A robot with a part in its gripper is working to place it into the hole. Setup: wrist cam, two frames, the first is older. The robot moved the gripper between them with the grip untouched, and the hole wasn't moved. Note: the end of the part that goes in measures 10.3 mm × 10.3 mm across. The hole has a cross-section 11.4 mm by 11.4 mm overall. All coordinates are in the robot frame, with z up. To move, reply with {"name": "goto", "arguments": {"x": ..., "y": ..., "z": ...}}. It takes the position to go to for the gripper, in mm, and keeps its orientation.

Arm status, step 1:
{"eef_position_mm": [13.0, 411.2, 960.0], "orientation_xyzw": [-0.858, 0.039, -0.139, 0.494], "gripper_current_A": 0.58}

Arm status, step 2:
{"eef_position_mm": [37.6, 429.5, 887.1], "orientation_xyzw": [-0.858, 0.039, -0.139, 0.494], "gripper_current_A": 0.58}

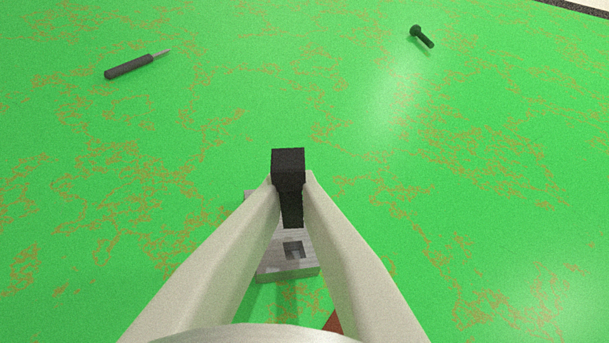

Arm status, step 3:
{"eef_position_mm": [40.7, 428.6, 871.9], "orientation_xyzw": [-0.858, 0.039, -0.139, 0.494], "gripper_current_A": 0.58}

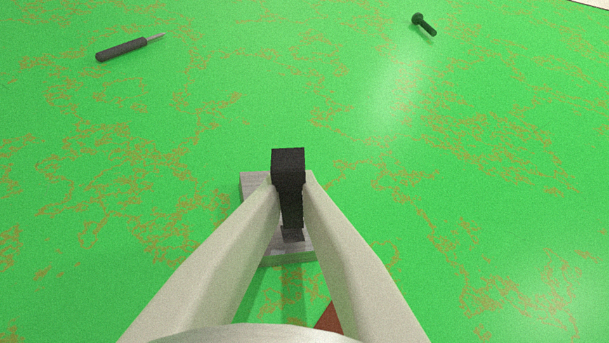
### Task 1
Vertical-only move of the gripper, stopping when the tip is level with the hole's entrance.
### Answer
{"name": "goto", "arguments": {"x": 40.7, "y": 428.6, "z": 864.1}}
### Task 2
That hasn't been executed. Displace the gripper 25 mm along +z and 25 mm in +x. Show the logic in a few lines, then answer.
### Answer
Now at [40.7, 428.6, 871.9]
Move by [25.0, 0.0, 25.0]
x: 40.7 + 25.0 = 65.7
y: 428.6 + 0.0 = 428.6
z: 871.9 + 25.0 = 896.9
Answer: {"name": "goto", "arguments": {"x": 65.7, "y": 428.6, "z": 896.9}}
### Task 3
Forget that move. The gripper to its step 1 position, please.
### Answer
{"name": "goto", "arguments": {"x": 13.0, "y": 411.2, "z": 960.0}}
